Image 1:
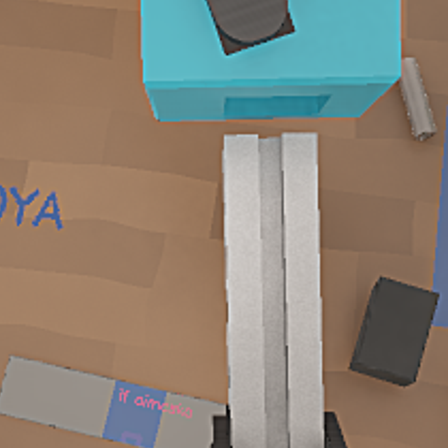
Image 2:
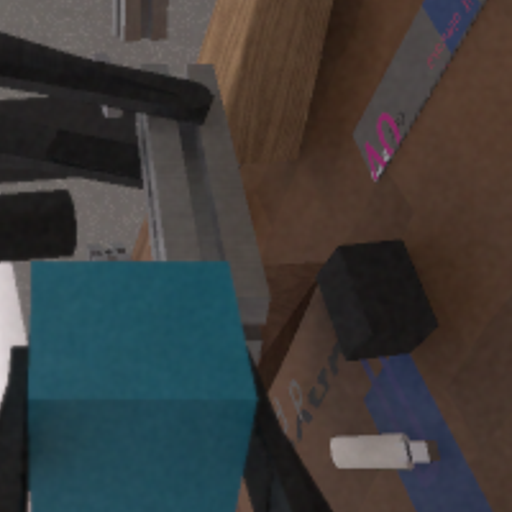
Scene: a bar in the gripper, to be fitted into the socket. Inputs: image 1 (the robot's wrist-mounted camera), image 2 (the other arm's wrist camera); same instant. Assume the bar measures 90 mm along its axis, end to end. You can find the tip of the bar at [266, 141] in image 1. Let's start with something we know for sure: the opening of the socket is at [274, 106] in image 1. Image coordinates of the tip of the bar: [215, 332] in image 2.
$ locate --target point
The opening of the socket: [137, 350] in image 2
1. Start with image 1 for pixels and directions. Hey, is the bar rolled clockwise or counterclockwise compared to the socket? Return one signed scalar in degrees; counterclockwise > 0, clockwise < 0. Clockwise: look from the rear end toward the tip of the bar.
0
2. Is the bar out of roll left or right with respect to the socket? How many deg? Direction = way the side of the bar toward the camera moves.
0°
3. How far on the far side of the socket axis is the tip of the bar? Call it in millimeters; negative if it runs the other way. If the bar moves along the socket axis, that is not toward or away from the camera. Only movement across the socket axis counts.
16.5
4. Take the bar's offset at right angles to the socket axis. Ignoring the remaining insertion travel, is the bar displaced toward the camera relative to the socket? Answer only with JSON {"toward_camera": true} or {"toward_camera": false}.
{"toward_camera": false}
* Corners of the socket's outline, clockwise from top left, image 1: [225, 97], [331, 95], [317, 114], [223, 116]
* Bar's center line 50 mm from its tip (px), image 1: [272, 360]
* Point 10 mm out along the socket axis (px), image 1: [275, 154]
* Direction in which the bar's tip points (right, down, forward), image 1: [-0.02, -1.00, 0.00]
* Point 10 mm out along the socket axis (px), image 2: [133, 314]
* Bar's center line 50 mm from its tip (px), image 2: [189, 182]
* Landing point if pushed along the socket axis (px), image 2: [218, 348]
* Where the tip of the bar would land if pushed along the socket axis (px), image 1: [266, 120]
